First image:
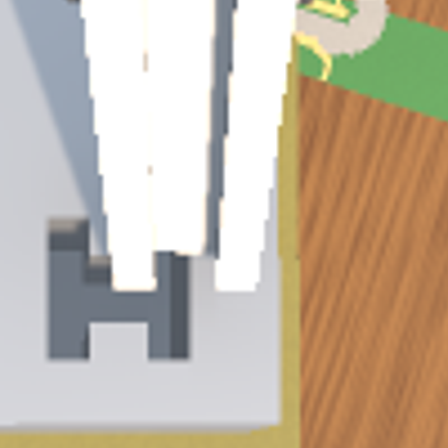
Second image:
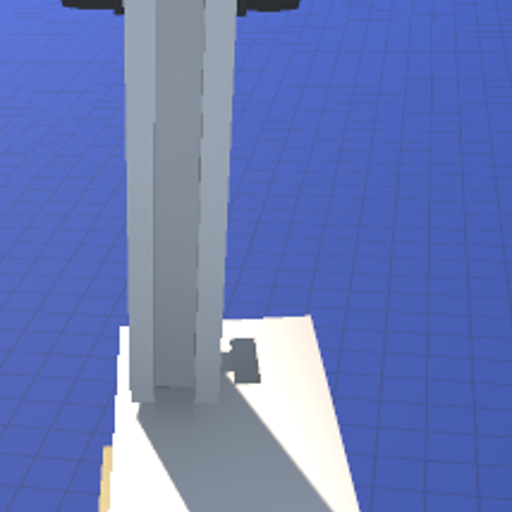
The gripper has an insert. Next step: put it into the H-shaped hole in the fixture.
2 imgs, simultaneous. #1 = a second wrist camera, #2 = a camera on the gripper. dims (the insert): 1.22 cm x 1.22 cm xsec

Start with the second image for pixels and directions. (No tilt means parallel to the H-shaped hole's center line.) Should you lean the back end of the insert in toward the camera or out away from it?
away
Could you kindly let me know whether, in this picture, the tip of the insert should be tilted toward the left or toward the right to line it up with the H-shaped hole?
The tip should be tilted toward the right.
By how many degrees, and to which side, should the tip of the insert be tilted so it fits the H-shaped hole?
4° to the right
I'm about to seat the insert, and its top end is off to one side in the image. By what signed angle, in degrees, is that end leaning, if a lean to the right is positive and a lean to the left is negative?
4°
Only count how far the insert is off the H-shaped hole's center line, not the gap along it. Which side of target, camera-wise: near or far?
Near.
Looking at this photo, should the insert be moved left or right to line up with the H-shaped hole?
It should be moved right.
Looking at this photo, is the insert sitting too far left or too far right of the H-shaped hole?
It's sitting too far left.
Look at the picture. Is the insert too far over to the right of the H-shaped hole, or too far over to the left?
left
